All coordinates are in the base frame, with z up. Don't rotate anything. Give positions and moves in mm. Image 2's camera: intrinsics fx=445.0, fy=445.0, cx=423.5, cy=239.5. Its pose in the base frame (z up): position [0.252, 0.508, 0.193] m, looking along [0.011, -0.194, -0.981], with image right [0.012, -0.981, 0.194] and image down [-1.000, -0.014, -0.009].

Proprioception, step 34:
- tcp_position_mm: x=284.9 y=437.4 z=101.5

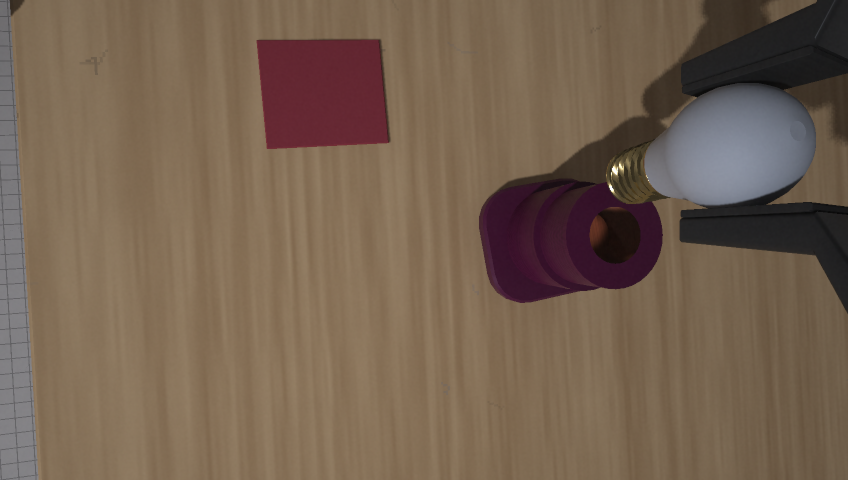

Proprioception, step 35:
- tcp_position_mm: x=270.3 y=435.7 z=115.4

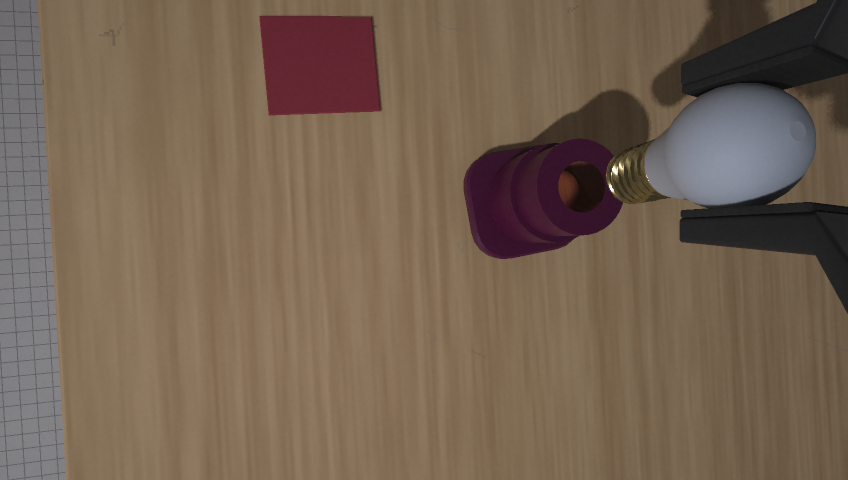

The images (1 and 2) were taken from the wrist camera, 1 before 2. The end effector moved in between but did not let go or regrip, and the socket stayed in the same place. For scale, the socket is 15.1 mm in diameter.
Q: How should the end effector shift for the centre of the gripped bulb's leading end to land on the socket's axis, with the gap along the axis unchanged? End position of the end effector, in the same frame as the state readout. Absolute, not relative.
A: x=270.5 y=436.4 z=115.4
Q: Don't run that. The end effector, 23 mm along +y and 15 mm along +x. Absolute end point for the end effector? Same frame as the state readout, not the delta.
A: x=285.3 y=458.7 z=115.4
